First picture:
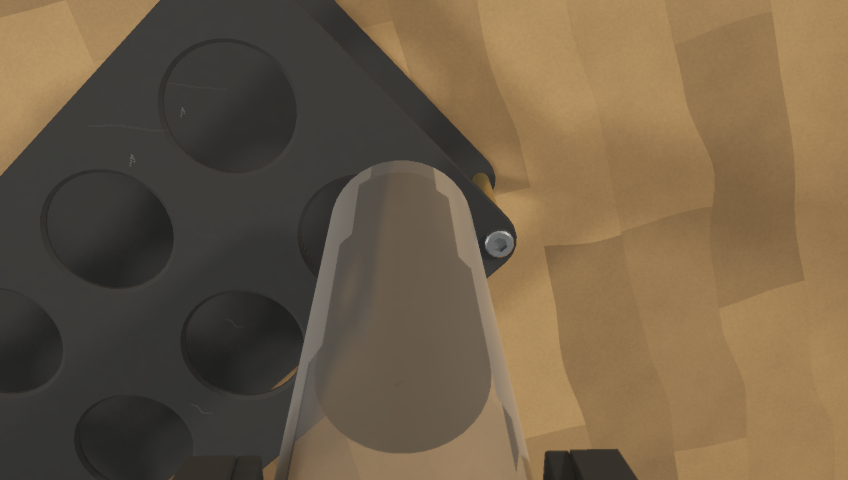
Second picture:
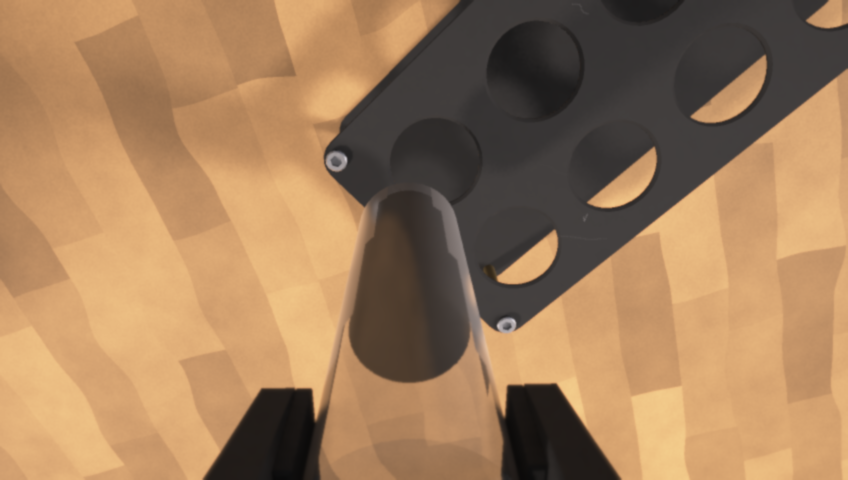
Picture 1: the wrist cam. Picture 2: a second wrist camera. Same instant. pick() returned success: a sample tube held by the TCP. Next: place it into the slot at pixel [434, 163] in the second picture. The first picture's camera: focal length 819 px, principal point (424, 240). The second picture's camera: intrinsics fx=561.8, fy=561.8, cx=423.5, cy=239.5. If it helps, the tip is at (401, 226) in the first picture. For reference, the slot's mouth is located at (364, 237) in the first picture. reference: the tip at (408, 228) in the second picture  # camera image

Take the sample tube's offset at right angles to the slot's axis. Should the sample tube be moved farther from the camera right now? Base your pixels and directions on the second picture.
No
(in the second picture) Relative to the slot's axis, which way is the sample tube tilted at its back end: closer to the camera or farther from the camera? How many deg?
0°
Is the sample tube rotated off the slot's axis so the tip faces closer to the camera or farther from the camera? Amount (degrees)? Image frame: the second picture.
0°
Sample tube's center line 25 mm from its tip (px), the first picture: (402, 278)
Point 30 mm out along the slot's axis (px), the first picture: (358, 291)
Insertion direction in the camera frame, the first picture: [-0.03, -0.38, 0.93]
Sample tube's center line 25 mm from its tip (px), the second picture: (408, 263)
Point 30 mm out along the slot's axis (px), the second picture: (439, 190)
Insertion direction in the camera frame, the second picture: [-0.03, -0.38, 0.93]
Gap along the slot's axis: 26.3 mm
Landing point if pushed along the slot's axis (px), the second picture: (408, 200)
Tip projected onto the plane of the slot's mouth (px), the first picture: (401, 186)
